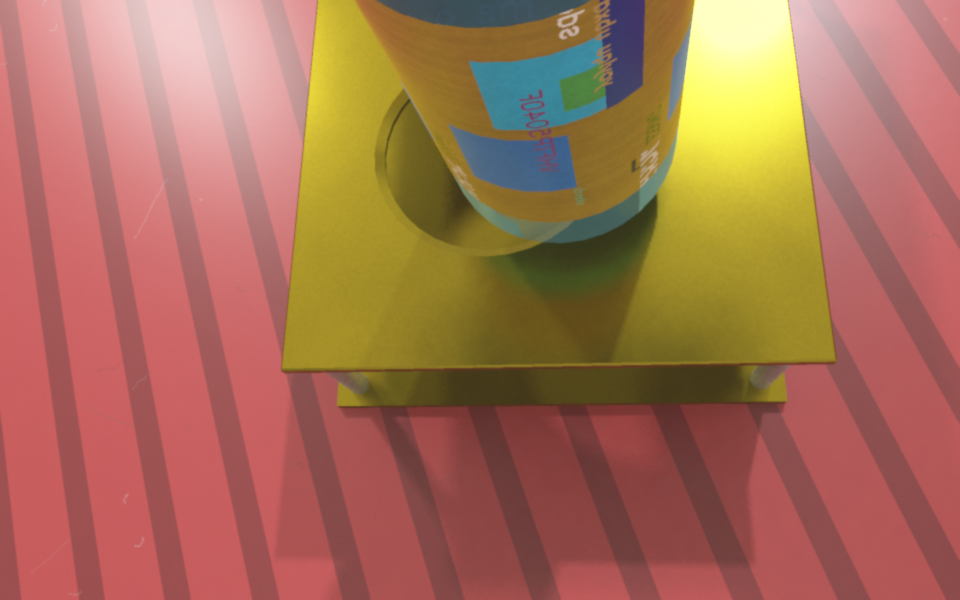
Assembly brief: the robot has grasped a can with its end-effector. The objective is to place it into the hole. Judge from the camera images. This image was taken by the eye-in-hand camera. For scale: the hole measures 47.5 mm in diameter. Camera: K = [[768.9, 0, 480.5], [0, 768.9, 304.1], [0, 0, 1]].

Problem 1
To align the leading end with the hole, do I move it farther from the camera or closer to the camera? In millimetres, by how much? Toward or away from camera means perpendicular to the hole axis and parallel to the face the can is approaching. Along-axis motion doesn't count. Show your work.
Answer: Leading end at (561, 139), hole at (489, 146)
Gap along the axis ≈ 8.2 mm
Pushed straight in, it lands at (562, 159)
Its miss has a component of 24.2 px closer to the camera
Scale that way ≈ 4.08 px/mm
Offset = 24.2 / 4.08 = 5.9 mm
Answer: farther, 5.9 mm

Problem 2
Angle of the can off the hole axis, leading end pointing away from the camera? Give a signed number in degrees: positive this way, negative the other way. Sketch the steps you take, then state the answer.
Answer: If it were straight, the can would be seen about 30° from end-on
It's seen about 26° from end-on
Its upper end leans 30 - 26 = 4° closer to the camera, so its leading end points farther from the camera
Answer: 4

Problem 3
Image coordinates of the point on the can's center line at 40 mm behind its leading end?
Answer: (539, 26)

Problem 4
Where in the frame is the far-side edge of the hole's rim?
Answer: (477, 56)

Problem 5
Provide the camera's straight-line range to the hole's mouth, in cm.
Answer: 17.2 cm

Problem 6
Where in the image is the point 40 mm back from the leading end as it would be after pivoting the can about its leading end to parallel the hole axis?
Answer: (553, 6)
